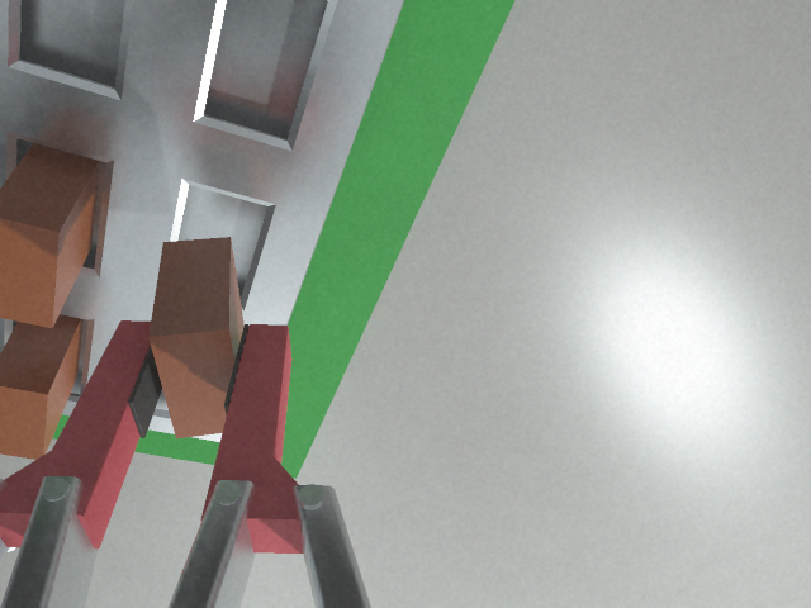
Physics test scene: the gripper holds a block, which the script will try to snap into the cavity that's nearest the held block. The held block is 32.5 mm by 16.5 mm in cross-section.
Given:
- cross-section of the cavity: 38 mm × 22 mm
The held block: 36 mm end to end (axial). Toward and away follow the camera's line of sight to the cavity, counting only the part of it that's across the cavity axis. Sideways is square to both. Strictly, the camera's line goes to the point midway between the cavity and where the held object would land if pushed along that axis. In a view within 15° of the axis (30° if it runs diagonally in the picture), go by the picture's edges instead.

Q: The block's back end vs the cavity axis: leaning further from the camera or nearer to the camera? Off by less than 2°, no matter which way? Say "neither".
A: Nearer
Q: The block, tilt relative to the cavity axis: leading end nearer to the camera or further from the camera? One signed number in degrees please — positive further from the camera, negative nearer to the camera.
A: +4
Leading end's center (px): (206, 290)
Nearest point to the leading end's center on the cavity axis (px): (203, 301)
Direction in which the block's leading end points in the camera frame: [-0.18, -0.62, 0.77]
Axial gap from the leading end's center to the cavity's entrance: 23 mm
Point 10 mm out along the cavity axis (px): (210, 270)
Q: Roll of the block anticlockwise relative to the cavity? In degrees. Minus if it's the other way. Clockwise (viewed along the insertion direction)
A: +19
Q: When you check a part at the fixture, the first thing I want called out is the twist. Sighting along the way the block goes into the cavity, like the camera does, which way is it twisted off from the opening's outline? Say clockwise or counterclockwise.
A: counterclockwise
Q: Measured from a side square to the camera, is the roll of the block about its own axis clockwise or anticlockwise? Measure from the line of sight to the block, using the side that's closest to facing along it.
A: Anticlockwise
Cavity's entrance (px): (215, 249)
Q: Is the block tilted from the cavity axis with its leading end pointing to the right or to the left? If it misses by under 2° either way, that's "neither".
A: Left
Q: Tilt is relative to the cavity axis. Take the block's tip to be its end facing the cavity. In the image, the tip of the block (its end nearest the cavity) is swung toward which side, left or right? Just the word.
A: left
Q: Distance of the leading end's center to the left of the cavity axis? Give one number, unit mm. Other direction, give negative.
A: 0
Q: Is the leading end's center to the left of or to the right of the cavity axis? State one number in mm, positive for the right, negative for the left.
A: 0
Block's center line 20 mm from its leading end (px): (203, 340)
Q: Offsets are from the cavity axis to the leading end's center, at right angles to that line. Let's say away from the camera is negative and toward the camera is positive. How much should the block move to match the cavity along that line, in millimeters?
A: -4 mm
